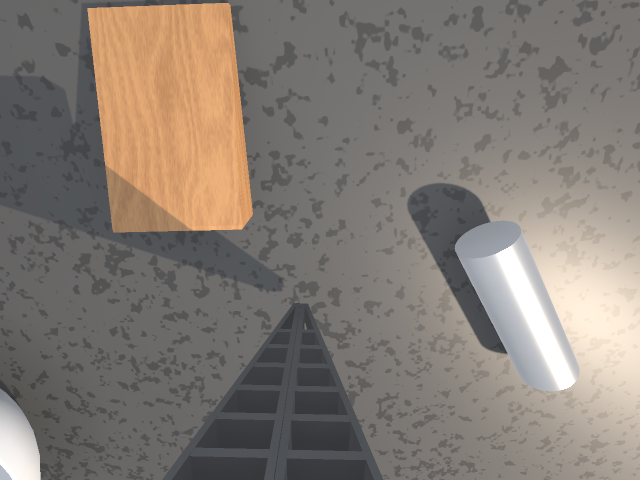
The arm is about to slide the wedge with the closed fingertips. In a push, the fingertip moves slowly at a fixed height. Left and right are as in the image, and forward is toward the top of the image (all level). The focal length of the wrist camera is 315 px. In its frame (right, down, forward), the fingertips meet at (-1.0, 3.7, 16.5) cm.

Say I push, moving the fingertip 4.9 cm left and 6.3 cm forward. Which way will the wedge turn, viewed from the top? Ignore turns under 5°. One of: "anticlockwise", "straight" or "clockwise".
straight

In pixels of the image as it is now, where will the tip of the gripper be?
(189, 190)
